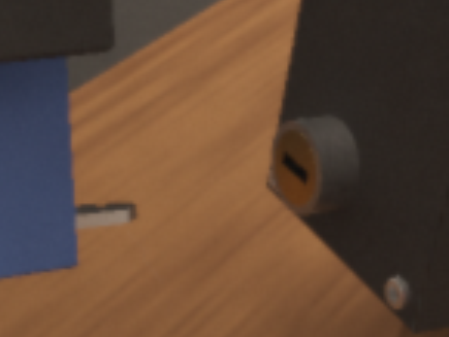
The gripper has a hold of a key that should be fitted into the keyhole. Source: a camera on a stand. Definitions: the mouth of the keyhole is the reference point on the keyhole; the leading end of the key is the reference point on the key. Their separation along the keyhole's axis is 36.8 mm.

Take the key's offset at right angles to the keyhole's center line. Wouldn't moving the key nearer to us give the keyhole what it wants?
No
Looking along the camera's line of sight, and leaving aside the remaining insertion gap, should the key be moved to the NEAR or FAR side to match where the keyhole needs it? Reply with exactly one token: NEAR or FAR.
FAR
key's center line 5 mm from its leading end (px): [108, 213]
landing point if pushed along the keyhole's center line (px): [312, 184]
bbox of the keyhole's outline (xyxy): [282, 150, 309, 186]
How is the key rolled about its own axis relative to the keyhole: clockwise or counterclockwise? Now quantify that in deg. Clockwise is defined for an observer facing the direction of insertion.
Can't tell exactly from this view: somewhere between 6° counterclockwise and 36° counterclockwise. A closer look or another angle would help.
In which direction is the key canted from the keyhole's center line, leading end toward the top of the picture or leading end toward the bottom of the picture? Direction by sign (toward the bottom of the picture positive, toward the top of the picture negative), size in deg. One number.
1
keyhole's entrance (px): [295, 168]
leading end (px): [133, 209]
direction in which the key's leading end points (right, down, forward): [0.93, -0.10, 0.34]
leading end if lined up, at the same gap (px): [119, 192]
